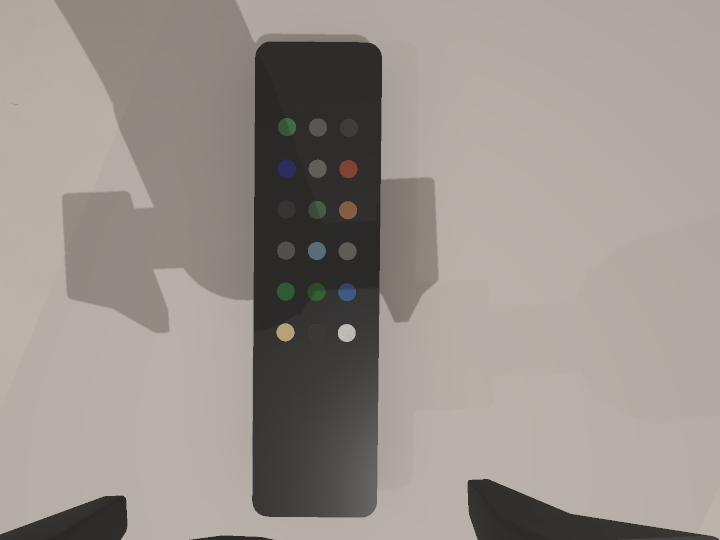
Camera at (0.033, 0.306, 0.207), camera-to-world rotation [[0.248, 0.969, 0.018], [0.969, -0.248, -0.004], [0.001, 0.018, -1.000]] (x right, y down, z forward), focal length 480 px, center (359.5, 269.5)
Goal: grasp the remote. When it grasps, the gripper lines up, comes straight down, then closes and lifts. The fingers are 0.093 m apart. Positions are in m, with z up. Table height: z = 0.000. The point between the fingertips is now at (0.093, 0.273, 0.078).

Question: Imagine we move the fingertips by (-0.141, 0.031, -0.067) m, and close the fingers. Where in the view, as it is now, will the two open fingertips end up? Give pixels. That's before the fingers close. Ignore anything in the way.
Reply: (190, 74) and (419, 64)

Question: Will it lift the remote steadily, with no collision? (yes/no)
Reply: yes
